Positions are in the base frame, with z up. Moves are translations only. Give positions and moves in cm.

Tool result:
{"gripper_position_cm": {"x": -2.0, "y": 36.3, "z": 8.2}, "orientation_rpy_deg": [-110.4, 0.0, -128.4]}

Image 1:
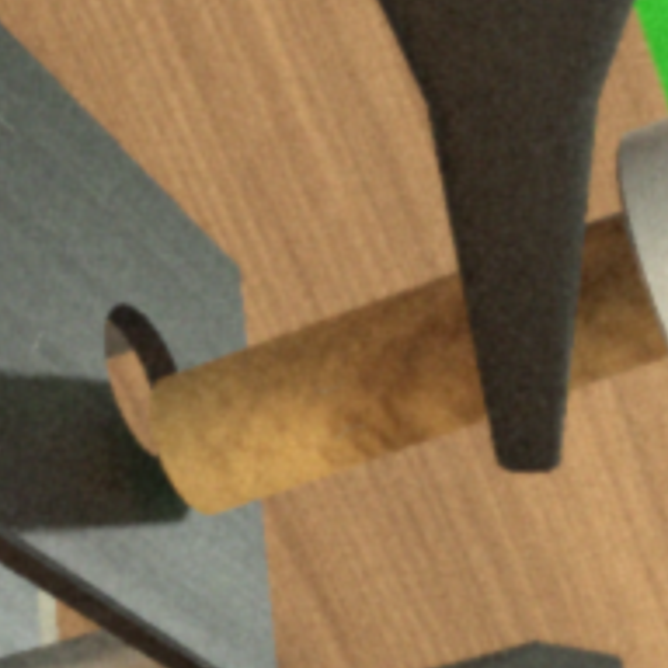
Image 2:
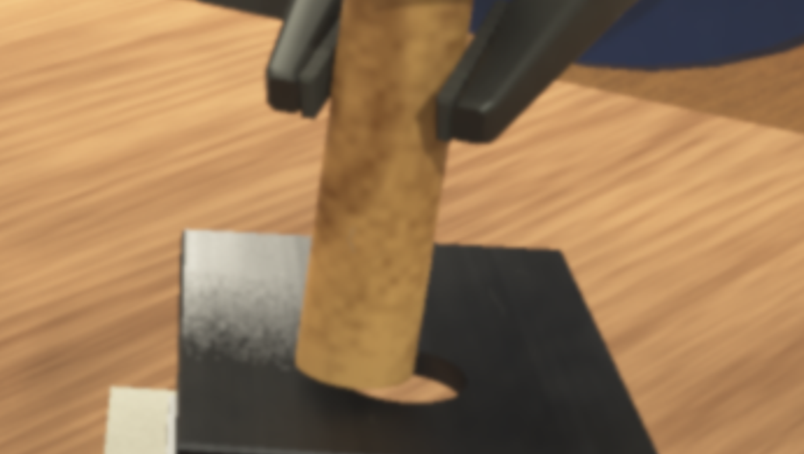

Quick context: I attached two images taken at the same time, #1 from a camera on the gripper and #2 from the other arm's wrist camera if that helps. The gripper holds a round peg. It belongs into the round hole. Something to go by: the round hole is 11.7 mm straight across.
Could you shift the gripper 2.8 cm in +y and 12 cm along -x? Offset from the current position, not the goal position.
{"x": -12.0, "y": 2.8, "z": 0.0}
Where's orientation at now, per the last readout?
[-110.4, 0.0, -128.4]
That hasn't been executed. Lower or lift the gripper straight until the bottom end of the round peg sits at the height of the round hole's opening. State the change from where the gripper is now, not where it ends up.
{"x": 0.0, "y": 0.0, "z": -0.2}
